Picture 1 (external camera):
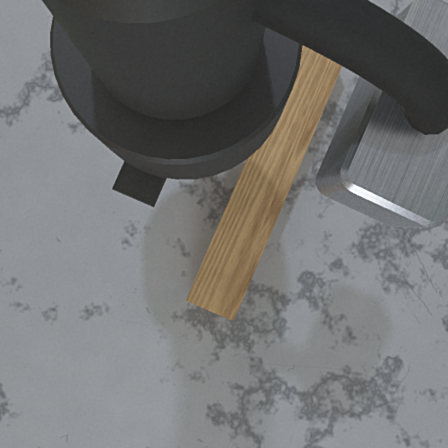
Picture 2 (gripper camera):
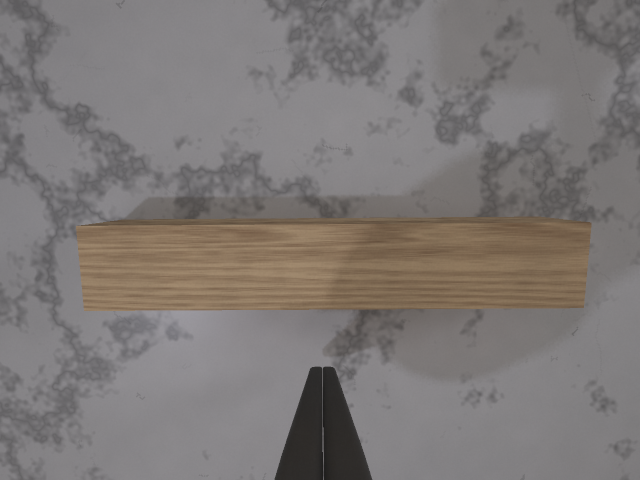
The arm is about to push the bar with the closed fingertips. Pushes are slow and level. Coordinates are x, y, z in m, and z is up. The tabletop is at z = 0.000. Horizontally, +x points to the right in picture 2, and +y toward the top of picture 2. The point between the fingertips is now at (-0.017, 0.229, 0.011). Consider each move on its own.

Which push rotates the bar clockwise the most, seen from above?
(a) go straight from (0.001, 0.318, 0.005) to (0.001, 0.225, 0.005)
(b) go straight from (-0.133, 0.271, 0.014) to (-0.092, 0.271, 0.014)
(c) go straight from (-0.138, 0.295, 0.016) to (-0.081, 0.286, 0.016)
(a)

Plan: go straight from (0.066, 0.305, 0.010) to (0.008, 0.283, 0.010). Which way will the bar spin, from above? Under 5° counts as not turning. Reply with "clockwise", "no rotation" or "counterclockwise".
clockwise

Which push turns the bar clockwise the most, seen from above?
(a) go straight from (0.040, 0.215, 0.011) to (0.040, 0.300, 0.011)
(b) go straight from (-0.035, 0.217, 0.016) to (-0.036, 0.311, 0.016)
(b)

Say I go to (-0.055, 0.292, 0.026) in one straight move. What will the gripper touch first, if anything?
The bar

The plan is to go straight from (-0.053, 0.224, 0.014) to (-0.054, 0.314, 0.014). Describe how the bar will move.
It slides, and turns clockwise by about 35° (seen from above).

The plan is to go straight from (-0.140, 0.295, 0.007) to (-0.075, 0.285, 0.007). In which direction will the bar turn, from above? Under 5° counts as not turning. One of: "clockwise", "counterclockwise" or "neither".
neither
